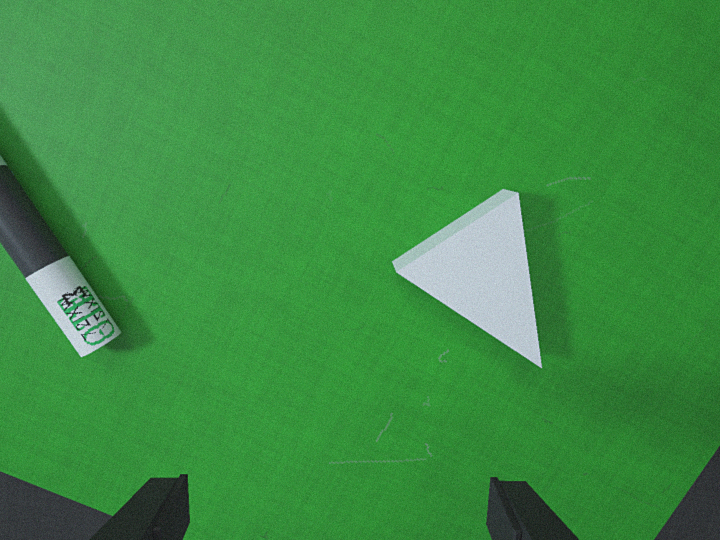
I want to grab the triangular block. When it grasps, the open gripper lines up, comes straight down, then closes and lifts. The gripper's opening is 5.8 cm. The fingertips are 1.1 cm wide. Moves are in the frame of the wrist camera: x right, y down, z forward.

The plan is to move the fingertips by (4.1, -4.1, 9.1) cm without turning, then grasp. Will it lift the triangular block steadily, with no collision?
Yes.

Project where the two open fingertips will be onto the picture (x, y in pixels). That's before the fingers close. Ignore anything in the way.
(382, 278) and (541, 281)

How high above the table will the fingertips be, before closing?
1.2 cm

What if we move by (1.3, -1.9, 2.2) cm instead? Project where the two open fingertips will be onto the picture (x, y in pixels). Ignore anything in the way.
(276, 374) and (522, 378)
